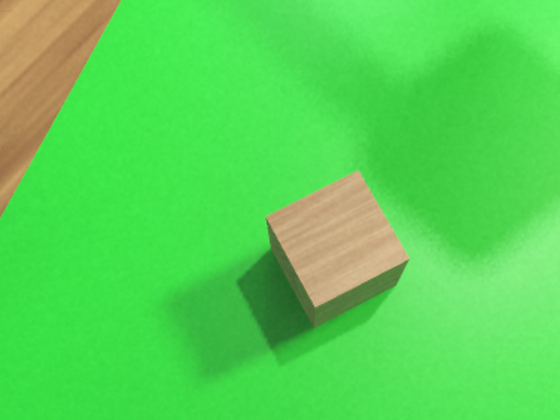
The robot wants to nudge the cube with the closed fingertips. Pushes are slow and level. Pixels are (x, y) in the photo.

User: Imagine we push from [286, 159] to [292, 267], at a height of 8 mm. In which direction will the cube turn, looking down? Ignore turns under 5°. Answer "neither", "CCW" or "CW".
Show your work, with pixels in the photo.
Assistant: In the photo, it goes mostly down.
The center of mass is at [335, 252]. Projected to the push's height, it's at [334, 258].
The push's line passes left of the center of mass.
Pushing down, left of the center of mass, turns it counterclockwise.
Answer: CCW
